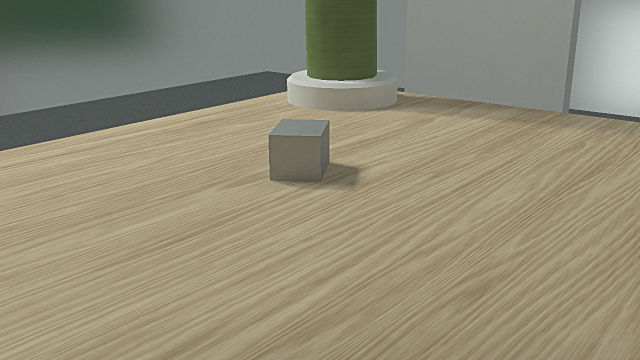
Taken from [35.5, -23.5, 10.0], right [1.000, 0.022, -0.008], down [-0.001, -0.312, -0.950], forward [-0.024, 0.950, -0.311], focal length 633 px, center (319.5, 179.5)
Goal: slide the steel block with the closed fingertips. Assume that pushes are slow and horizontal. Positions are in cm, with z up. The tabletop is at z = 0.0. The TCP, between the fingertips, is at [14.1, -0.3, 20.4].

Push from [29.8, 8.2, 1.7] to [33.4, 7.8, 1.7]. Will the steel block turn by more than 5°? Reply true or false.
true
